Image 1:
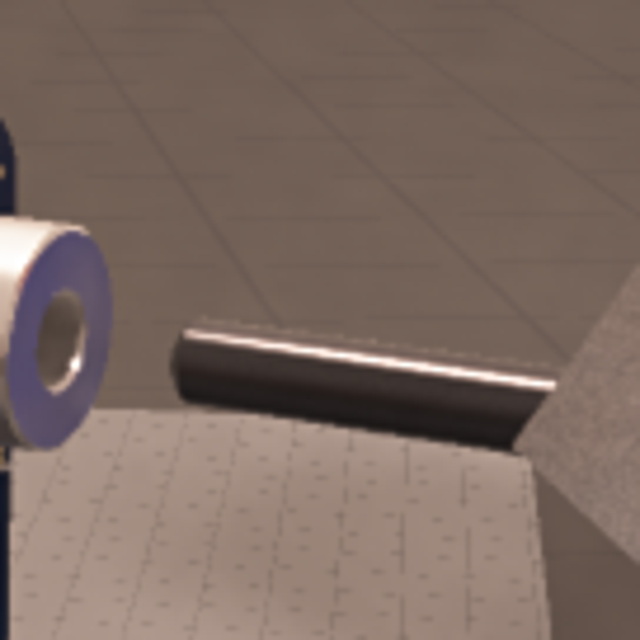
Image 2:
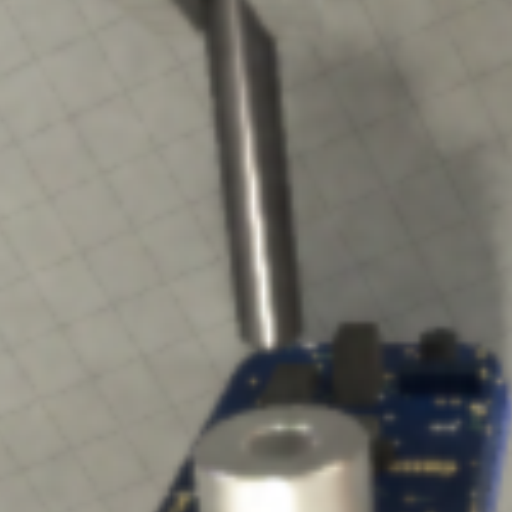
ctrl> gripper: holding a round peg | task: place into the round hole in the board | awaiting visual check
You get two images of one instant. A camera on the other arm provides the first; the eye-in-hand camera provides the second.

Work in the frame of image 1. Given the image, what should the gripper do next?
It's lined up and straight, so guide it straight in.

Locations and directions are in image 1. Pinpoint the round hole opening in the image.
(61, 341)

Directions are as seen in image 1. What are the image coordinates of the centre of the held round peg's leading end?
(183, 359)

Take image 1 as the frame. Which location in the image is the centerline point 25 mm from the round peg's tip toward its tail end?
(474, 402)

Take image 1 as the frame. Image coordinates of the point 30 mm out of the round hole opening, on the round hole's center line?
(397, 390)

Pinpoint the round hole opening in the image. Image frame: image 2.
(280, 441)

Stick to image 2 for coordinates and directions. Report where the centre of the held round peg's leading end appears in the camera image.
(272, 341)

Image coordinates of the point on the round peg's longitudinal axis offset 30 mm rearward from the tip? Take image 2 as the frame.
(242, 57)

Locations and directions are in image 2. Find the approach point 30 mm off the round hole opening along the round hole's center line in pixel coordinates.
(251, 170)

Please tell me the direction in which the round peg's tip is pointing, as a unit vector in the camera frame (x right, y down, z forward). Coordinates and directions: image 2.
[0.03, 0.92, 0.39]

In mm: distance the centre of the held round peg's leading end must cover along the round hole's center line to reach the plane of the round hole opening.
11 mm

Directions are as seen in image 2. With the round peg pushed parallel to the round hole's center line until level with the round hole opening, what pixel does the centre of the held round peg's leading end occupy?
(283, 441)

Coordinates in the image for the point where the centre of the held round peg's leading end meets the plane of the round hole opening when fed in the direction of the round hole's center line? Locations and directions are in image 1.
(59, 341)

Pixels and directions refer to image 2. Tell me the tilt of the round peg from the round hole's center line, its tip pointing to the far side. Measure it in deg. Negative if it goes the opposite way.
0
